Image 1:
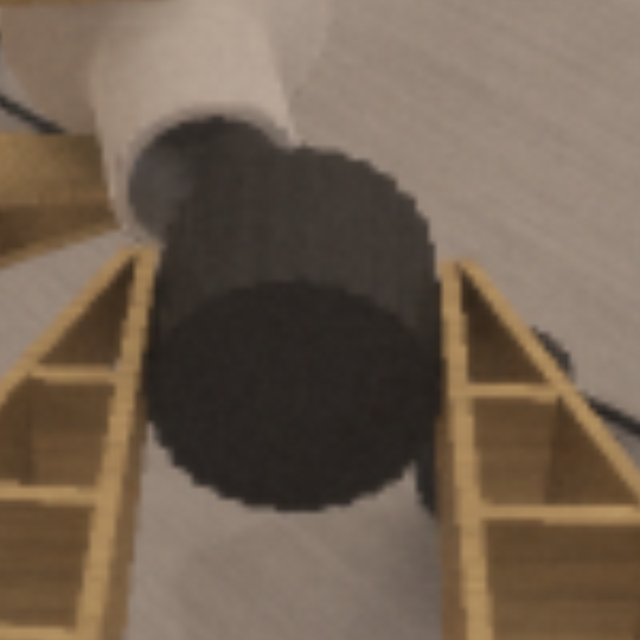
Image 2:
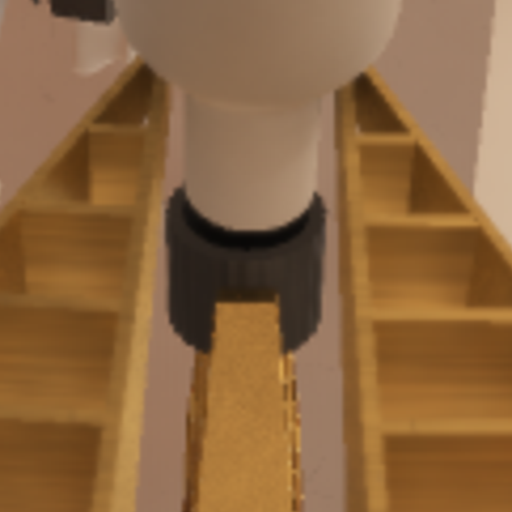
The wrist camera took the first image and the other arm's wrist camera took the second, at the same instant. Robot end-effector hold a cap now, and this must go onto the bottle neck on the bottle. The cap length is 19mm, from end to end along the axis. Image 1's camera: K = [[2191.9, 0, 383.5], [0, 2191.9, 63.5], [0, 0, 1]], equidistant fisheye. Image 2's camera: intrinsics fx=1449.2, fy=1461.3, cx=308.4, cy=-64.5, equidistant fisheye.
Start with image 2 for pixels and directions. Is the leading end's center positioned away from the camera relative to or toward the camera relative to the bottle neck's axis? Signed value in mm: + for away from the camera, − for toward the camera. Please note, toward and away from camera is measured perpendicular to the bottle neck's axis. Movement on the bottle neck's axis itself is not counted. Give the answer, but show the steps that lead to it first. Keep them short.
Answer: Image 2: leading end at (246, 210), bottle neck at (249, 183)
Image 1: leading end at (298, 262), bottle neck at (208, 185)
Let g be the gap along the axis, d the offset away from image 2's camera, and s the offset to the right in image 2
s ≈ -0.3 mm
In image 2 it looks 3.8 mm out along the axis: 0.68 g - 0.73 d = 3.8
In image 1 it looks 5.7 mm across the axis (right is positive): 0.98 d + 0.19 s = 5.7
Solving: g = 11.9 mm, d = 5.9 mm
=> 5.9
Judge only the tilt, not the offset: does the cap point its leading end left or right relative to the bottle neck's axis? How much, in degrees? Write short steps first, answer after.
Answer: Leading end at (246, 210)
10 mm back along its center line: (245, 265)
If it were straight, that would be at (244, 256)
The difference has a component of 1.0 px right
At about 6.92 px/mm, that's 1.0 / 6.92 = 0.1 mm
Its rear end leans asin(0.1 / 10) = 1° that way, so its leading end points left
=> left, 1°
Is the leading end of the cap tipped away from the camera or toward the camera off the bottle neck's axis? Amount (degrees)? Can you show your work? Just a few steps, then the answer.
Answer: Leading end at (246, 210)
10 mm back along its center line: (245, 265)
If it were straight, that would be at (244, 256)
The difference has a component of 10.1 px toward the camera
At about 5.31 px/mm, that's 10.1 / 5.31 = 1.9 mm
Its rear end leans asin(1.9 / 10) = 11° that way, so its leading end points away from the camera
=> away, 11°
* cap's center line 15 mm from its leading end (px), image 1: (293, 372)
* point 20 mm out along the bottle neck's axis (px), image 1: (242, 323)
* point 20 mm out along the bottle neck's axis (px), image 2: (246, 279)
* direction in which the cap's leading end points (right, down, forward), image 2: [0.04, -0.89, -0.45]
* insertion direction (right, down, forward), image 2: [0.05, -0.79, -0.61]
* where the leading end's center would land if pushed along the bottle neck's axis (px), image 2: (248, 151)
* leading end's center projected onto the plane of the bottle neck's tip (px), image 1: (275, 183)
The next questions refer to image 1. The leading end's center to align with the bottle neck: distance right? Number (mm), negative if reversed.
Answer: -5.7
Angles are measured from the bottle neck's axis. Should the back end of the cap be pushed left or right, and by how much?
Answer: Right, 10°
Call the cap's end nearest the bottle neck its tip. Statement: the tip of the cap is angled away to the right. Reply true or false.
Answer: true
